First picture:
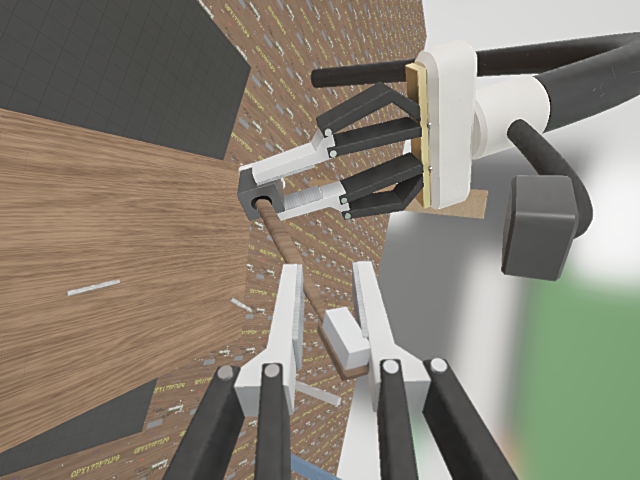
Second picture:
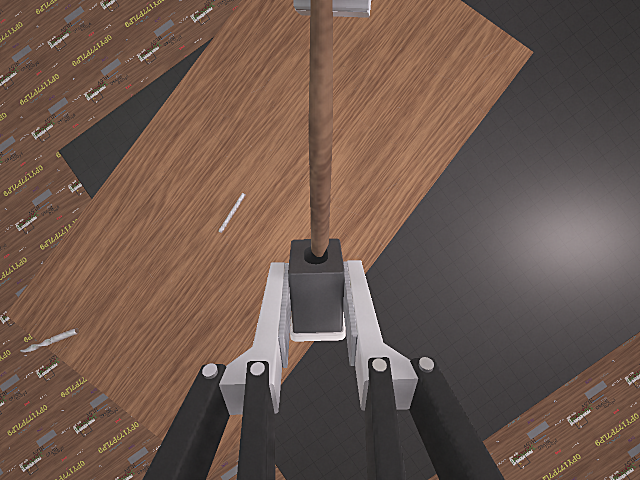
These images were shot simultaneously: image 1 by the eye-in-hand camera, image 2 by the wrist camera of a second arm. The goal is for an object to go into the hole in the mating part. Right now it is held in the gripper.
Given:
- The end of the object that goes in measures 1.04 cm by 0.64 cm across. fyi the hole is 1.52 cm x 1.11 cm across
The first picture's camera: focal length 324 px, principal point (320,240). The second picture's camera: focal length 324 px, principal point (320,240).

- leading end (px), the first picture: (261,201)
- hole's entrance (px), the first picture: (261,203)
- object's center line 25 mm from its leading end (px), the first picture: (270,218)
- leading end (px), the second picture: (320,252)
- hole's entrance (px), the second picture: (315,254)
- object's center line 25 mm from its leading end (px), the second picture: (320,211)
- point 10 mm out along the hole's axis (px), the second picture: (315,236)
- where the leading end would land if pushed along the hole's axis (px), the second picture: (320,255)
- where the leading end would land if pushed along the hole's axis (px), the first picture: (261,200)

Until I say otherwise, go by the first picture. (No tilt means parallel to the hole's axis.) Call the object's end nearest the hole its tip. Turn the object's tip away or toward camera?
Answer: toward

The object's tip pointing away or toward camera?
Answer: away

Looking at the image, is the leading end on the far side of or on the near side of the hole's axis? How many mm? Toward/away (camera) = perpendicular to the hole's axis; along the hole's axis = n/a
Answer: 2.0 mm to the near side

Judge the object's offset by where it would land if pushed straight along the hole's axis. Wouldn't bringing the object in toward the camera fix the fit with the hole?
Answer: No

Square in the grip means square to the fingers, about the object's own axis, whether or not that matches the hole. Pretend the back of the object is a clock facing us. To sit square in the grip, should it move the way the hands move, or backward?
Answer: It should move backward, 11.1°.

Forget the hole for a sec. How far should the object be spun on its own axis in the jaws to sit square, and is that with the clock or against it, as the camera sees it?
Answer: 11.1 degrees against the clock

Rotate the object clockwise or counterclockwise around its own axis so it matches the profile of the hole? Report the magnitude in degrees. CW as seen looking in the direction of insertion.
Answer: 23.4° counterclockwise

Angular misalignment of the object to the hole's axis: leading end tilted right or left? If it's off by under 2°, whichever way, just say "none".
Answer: left
